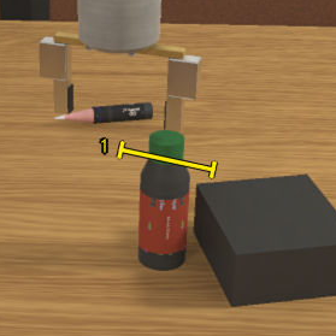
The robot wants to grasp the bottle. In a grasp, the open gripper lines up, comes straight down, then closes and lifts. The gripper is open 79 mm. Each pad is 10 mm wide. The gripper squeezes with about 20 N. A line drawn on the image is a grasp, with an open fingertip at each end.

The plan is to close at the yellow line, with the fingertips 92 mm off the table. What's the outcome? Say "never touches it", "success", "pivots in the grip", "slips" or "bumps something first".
success
